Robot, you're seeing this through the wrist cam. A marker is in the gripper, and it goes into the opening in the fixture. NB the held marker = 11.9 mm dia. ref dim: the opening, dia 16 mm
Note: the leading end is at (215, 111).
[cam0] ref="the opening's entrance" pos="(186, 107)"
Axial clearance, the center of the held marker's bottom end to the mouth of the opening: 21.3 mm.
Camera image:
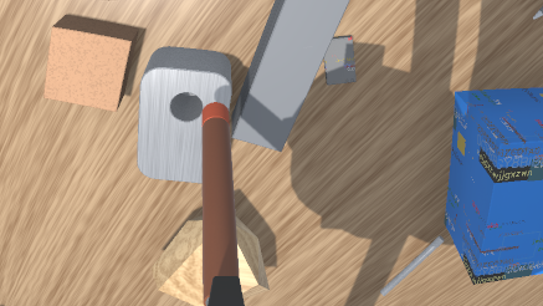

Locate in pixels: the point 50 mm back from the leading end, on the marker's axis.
(218, 189)
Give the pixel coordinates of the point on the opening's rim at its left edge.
(170, 106)
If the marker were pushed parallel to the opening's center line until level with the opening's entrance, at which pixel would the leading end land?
(216, 93)
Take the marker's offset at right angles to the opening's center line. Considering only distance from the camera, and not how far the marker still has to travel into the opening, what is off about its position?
It is too close to the camera
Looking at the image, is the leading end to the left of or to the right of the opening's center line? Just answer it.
right
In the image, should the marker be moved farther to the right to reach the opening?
No
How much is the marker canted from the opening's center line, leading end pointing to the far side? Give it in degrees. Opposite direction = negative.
-10
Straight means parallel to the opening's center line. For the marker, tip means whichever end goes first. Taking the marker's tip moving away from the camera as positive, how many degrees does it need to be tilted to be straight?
10°
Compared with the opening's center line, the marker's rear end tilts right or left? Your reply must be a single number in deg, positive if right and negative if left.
3
